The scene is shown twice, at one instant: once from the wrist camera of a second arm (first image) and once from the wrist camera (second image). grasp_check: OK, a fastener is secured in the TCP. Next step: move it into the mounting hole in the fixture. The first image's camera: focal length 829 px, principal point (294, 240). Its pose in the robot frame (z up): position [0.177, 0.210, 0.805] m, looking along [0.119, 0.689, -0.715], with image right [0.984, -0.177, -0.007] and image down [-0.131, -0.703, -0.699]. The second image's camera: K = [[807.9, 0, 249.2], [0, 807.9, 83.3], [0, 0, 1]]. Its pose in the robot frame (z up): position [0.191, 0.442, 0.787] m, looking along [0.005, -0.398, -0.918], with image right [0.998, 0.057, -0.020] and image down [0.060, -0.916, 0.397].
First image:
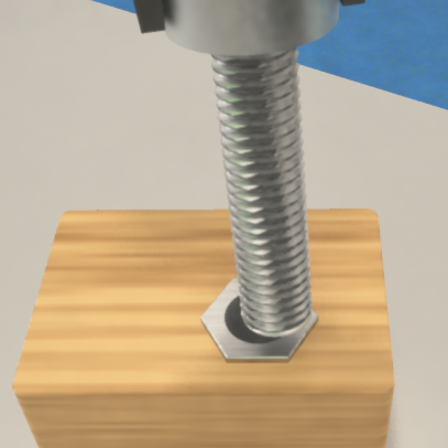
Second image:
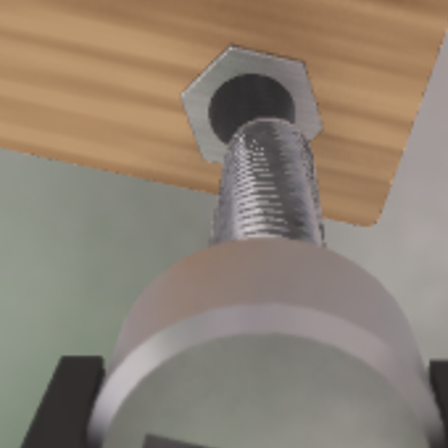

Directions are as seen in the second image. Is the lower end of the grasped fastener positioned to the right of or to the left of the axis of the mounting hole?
Right
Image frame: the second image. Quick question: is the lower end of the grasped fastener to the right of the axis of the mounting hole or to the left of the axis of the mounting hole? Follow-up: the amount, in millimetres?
Right, 4.0 mm
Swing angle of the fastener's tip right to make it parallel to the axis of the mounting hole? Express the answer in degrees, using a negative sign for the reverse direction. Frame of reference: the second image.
-1
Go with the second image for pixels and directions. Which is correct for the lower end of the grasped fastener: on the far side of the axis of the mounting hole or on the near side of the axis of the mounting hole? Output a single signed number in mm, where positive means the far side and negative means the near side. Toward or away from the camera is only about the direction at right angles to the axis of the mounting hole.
+7.1
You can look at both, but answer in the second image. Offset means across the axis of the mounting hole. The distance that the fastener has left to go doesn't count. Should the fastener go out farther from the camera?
No
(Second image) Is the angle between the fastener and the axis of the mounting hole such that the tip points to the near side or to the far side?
Far side
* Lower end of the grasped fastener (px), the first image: (277, 314)
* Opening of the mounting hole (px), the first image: (259, 315)
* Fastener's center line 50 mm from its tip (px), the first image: (263, 158)
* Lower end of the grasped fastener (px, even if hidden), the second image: (268, 157)
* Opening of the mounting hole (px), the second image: (252, 114)
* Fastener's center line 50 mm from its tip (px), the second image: (267, 255)
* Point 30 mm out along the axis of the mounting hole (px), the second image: (249, 179)
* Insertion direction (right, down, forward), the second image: [0.02, -0.40, 0.92]
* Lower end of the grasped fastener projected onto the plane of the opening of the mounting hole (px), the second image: (268, 141)
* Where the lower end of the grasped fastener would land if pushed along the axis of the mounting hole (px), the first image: (277, 332)
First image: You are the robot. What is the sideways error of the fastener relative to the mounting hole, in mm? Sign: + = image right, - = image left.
+5.1 mm
